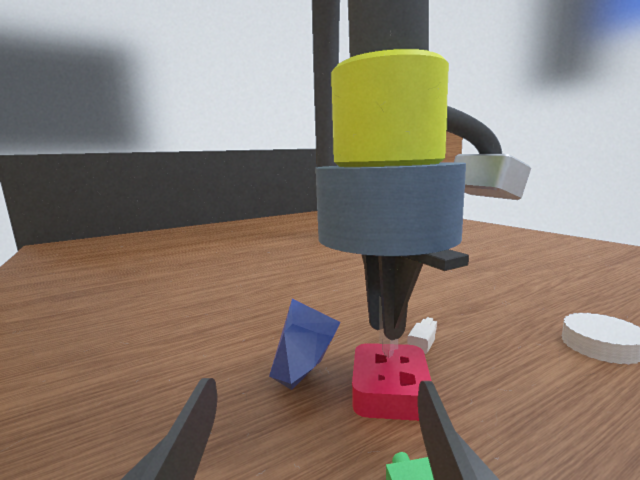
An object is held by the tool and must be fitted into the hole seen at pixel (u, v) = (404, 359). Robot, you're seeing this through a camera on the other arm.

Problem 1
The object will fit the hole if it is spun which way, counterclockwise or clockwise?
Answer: clockwise
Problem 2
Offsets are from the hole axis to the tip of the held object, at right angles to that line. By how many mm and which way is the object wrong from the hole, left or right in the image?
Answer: 10.4 mm left
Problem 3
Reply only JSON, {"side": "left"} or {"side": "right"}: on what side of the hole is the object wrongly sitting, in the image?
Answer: {"side": "left"}
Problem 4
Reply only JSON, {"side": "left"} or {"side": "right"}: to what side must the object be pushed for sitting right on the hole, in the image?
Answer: {"side": "right"}
